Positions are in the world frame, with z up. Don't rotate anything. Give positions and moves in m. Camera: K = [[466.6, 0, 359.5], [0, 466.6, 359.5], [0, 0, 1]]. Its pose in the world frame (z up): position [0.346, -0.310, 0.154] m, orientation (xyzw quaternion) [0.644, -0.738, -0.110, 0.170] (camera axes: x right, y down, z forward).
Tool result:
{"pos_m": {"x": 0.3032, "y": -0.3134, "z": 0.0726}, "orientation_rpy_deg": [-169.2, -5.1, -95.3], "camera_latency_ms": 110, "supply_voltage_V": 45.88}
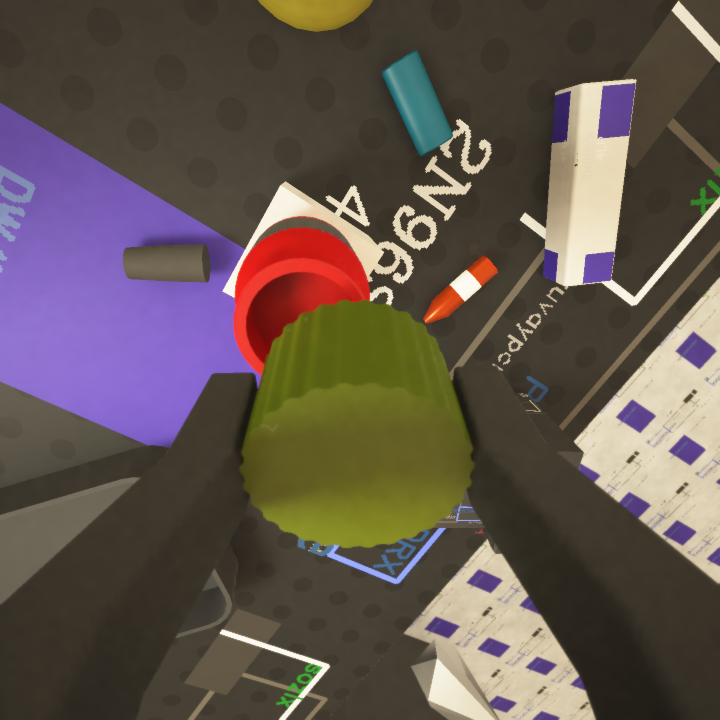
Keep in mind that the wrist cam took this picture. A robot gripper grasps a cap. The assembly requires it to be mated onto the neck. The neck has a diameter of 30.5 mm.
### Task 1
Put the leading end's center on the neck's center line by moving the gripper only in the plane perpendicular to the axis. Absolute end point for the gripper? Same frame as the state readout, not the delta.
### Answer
{"x": 0.3127, "y": -0.3040, "z": 0.0726}
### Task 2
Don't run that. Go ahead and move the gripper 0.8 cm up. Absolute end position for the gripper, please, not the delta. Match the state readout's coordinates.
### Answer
{"x": 0.3032, "y": -0.3134, "z": 0.0806}
